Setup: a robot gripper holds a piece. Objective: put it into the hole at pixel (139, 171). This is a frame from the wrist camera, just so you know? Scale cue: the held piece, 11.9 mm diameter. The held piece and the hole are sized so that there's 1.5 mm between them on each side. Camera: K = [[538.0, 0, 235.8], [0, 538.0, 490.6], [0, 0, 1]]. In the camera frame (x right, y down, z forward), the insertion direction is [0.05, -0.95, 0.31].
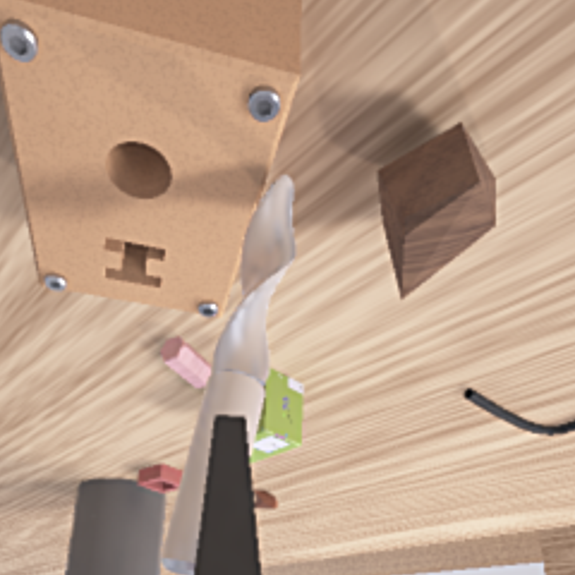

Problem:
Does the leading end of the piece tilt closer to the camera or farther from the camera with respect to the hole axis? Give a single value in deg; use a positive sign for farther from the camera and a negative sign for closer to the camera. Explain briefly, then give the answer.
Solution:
If it were straight, the piece would be seen about 43° from end-on
It's seen about 44° from end-on
Its rear end leans 44 - 43 = 1° farther from the camera, so its leading end points closer to the camera
So: -1

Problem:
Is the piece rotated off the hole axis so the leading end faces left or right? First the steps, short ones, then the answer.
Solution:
Leading end at [282, 196]
50 mm back along its center line: [235, 390]
If it were straight, that would be at [276, 393]
The difference has a component of 40.8 px left
At about 4.99 px/mm, that's 40.8 / 4.99 = 8.2 mm
Its rear end leans asin(8.2 / 50) = 9° that way, so its leading end points right
So: right

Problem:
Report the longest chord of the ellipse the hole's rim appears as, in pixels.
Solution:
70

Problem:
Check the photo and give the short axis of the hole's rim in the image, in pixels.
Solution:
54

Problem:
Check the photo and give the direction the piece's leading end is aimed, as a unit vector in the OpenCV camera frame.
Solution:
[0.21, -0.93, 0.29]

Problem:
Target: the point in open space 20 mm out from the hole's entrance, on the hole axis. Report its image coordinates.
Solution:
[129, 243]

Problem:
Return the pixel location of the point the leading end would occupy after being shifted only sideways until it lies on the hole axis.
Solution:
[137, 183]

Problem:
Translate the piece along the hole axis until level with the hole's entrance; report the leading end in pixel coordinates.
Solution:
[282, 185]
